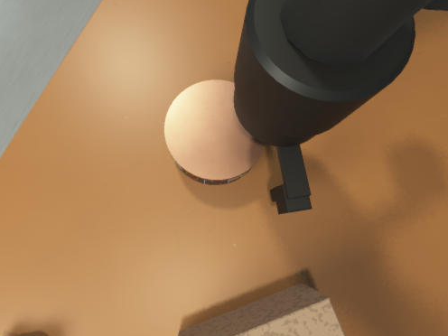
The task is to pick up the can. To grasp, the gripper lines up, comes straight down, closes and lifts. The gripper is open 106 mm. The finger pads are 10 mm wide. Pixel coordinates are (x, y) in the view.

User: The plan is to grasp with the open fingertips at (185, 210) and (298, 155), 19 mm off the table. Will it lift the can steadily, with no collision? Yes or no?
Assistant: No
